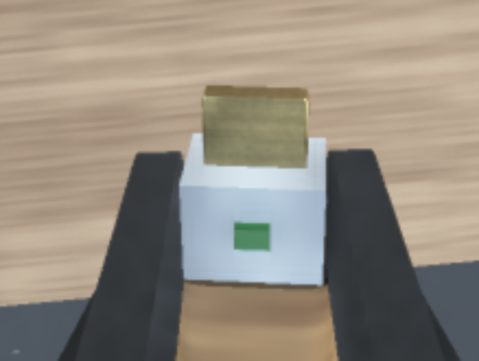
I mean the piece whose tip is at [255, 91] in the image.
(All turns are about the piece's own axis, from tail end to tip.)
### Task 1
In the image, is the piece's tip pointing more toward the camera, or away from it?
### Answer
toward

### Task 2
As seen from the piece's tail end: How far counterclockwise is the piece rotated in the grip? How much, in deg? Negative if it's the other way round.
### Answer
4.9
